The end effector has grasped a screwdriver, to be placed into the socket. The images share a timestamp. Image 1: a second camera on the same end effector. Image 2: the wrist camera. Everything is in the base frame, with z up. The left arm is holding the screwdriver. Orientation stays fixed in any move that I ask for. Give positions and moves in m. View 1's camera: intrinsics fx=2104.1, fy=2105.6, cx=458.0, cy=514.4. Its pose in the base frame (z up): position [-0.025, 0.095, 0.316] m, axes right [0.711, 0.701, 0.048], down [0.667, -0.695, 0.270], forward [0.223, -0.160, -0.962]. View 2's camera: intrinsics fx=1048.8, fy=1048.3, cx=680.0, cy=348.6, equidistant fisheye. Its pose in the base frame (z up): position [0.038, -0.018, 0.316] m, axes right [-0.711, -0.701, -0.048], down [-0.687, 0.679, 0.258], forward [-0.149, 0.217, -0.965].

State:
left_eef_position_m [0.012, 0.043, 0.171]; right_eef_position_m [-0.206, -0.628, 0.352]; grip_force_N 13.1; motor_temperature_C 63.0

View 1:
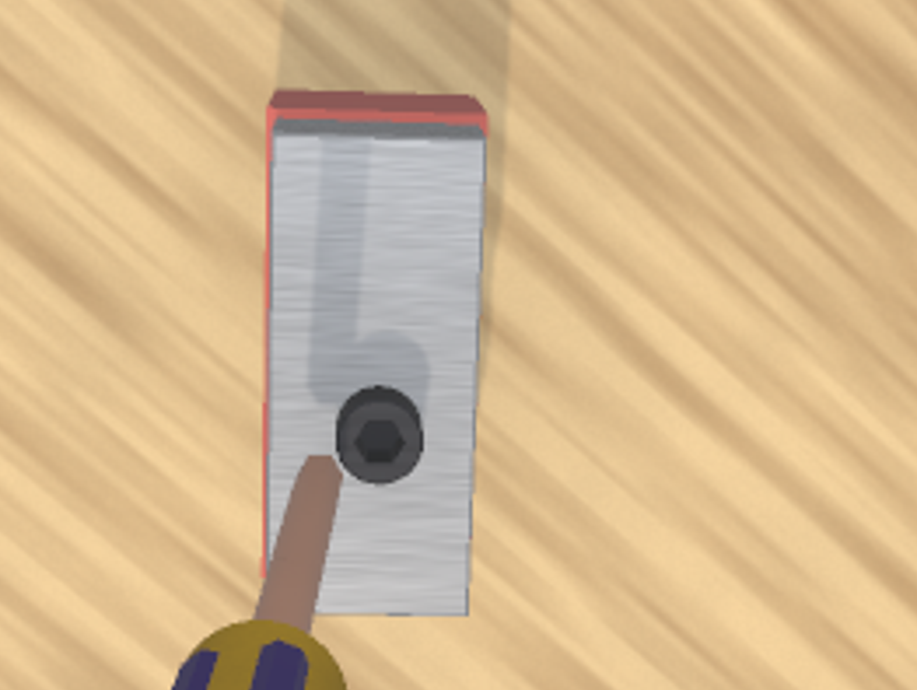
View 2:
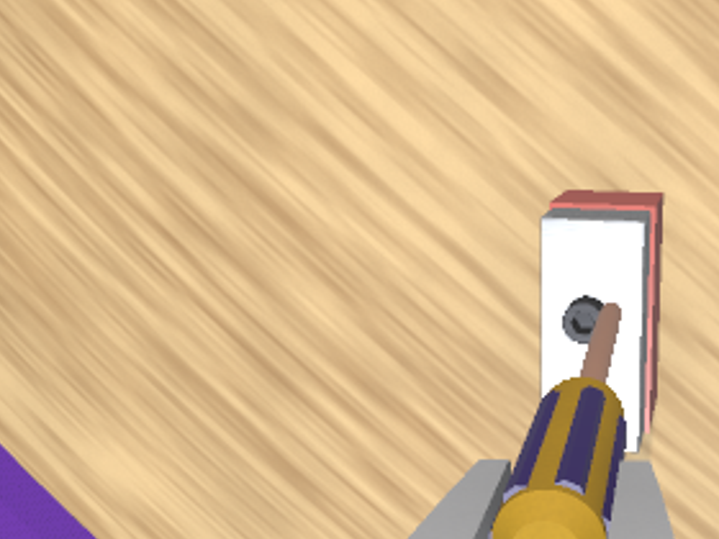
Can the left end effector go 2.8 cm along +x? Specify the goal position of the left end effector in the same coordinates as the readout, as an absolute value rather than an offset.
[0.040, 0.043, 0.171]
